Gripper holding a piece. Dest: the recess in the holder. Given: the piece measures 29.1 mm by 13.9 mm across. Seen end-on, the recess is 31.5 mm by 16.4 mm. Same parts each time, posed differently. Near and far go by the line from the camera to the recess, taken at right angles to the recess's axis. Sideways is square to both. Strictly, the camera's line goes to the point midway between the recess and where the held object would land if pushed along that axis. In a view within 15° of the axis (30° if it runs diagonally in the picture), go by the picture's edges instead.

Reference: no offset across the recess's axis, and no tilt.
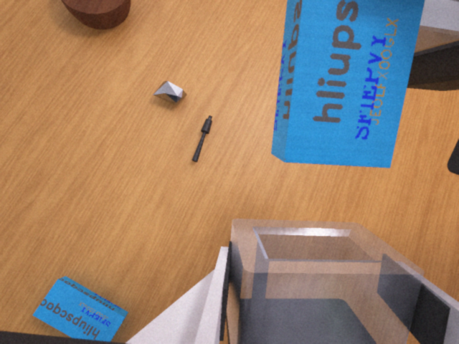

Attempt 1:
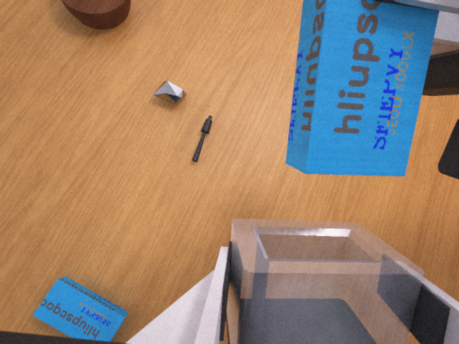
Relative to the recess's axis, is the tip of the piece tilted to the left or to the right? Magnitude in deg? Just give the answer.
1° right

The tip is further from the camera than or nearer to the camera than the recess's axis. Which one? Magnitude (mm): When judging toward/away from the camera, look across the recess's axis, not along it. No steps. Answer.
2.0 mm further

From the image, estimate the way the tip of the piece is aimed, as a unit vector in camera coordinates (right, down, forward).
[-0.06, 0.97, 0.21]

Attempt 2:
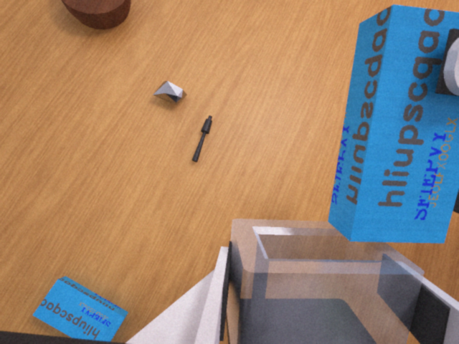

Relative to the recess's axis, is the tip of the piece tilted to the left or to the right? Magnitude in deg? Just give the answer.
0°

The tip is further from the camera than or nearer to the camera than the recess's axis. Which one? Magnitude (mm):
11.5 mm further

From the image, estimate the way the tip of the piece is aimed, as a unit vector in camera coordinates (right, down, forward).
[-0.07, 0.97, 0.22]

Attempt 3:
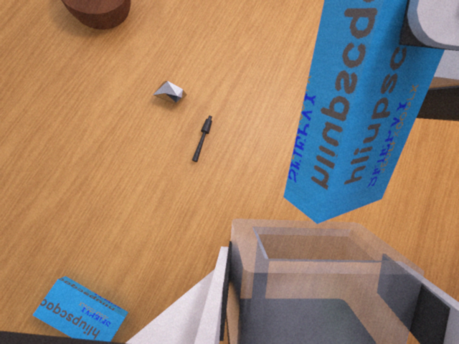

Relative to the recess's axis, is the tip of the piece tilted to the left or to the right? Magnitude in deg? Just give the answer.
6° left

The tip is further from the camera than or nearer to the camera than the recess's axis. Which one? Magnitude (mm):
6.0 mm further

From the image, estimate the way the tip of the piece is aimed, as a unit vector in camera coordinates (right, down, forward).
[-0.08, 0.88, 0.48]

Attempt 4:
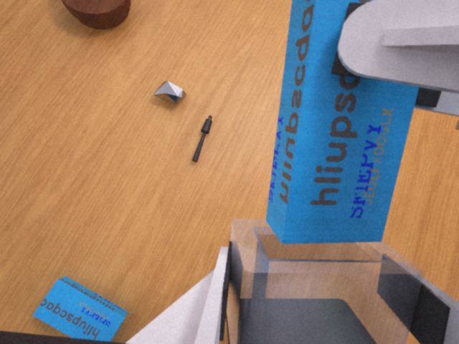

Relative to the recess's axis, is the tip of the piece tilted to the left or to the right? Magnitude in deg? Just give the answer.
1° left

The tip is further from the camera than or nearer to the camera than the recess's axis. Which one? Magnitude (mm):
2.8 mm nearer

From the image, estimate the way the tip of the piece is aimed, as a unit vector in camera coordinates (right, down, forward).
[-0.08, 0.96, 0.25]

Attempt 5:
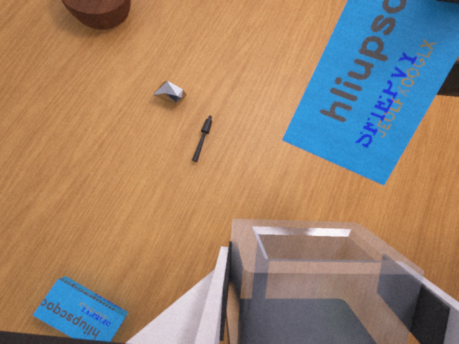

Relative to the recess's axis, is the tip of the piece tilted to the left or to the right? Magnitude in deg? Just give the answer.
18° left

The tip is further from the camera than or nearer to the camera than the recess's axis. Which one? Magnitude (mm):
3.5 mm further

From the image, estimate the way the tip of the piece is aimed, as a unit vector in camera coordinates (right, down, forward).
[-0.39, 0.90, 0.20]

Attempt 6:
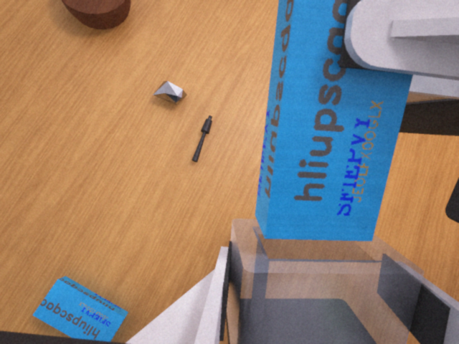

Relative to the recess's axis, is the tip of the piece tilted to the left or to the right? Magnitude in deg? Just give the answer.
1° left

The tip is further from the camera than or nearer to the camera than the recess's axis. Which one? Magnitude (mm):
5.6 mm nearer

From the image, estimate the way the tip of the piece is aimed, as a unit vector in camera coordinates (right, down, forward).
[-0.08, 0.96, 0.27]
